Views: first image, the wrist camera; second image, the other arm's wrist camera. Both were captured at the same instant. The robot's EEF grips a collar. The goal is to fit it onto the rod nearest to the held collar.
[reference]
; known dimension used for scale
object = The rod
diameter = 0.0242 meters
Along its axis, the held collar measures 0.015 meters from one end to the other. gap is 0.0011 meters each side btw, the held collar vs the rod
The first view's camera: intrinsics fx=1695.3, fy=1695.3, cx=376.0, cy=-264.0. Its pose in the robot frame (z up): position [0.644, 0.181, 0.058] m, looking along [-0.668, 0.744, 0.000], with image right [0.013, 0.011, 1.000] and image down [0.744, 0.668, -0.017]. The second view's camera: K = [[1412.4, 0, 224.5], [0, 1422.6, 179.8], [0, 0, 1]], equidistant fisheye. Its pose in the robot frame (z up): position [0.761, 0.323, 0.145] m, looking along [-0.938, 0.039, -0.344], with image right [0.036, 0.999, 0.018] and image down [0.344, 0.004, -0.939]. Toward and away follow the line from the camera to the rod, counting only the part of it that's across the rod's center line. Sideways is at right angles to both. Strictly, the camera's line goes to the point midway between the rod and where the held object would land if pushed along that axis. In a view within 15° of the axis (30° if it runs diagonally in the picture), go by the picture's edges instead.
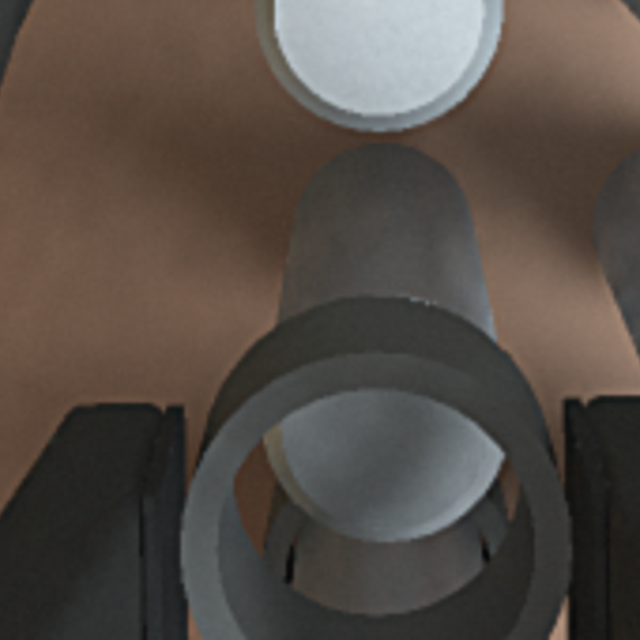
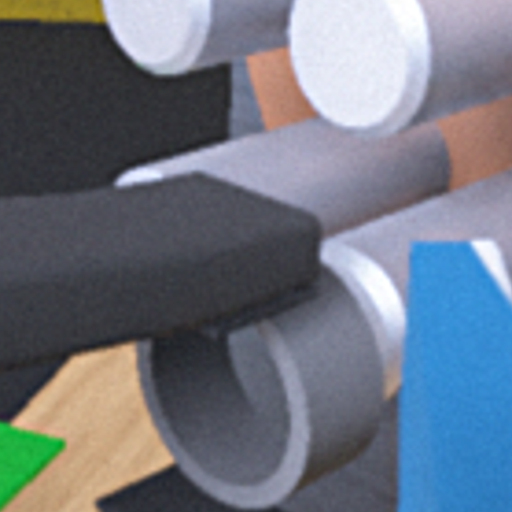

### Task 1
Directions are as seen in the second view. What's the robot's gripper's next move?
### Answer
Move the collar 1 mm up in the image. Then guide it straight on.
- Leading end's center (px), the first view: [376, 471]
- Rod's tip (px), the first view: [385, 426]
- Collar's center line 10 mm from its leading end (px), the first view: [376, 522]
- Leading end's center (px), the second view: [295, 356]
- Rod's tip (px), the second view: [333, 330]
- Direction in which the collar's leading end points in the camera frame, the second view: [0.72, -0.23, 0.66]
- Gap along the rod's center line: 8 mm
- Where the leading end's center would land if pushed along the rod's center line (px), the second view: [336, 338]
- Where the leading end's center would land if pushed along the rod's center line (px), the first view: [376, 433]
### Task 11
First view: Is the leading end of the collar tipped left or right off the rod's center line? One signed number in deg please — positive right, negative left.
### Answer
0
